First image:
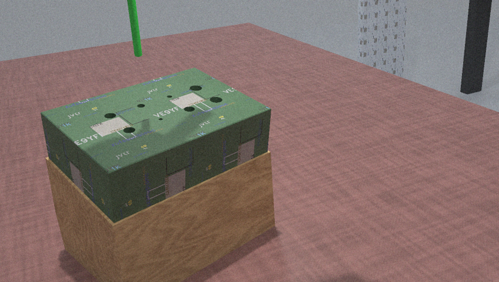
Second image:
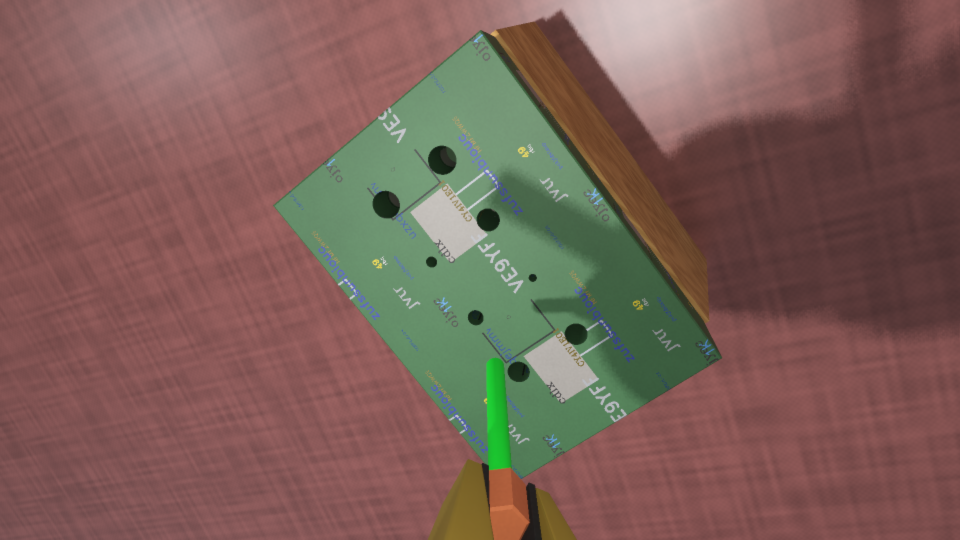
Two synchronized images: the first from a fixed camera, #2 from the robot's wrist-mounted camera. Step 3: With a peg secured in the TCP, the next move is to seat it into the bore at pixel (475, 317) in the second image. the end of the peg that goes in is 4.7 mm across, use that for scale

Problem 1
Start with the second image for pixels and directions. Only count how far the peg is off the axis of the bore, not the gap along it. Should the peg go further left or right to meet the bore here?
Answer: left
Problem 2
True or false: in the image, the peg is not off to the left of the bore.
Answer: True
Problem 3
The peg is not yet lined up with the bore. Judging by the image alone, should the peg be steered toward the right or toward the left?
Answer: Toward the left
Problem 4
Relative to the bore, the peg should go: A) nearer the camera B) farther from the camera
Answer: B
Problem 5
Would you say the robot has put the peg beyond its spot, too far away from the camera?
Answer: No
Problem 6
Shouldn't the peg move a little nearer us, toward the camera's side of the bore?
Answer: No
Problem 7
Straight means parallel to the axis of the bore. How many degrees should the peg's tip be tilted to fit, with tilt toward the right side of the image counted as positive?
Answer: 8°
